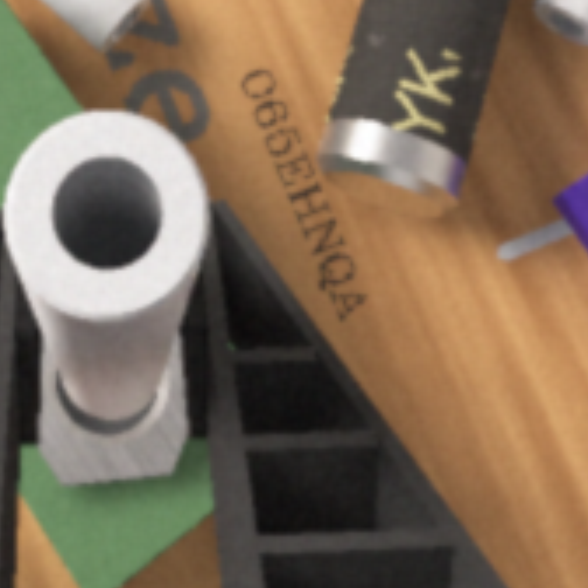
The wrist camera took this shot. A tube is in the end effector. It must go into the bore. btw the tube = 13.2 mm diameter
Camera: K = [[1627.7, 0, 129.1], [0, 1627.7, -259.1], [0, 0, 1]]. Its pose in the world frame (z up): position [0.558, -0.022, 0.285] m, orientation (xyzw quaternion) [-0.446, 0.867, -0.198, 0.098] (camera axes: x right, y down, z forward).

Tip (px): (112, 363)
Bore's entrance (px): (107, 378)
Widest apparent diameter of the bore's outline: 112 px
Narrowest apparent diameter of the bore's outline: 104 px
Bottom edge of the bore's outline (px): (107, 435)
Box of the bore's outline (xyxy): [55, 322, 160, 435]
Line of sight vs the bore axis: 4 degrees
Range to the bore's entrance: 24.4 cm
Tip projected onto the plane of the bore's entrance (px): (112, 377)
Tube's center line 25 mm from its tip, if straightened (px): (111, 344)
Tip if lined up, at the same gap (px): (106, 364)
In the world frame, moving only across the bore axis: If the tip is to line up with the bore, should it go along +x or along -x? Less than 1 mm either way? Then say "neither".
neither
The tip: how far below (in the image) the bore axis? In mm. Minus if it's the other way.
0
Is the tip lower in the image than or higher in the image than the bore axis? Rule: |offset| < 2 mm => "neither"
neither
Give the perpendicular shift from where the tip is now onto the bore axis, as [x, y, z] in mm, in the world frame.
[0.3, 0.6, 0.0]
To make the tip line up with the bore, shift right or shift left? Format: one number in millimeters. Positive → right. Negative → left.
-1
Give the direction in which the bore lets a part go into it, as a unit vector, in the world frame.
[0.00, 0.00, -1.00]
